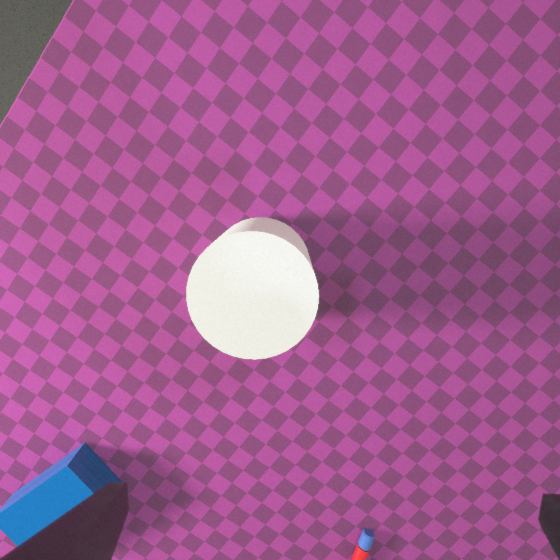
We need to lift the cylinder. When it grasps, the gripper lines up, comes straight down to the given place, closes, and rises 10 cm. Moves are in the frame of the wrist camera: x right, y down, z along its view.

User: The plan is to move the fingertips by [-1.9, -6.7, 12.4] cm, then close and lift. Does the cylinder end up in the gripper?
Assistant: No

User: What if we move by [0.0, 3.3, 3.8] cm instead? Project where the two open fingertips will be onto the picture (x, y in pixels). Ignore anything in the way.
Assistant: [177, 545] and [455, 552]

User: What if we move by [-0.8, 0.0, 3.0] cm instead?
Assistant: [136, 436] and [435, 444]

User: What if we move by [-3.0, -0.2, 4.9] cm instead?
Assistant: [85, 407] and [340, 413]

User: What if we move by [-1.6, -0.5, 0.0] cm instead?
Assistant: [43, 470] and [455, 480]
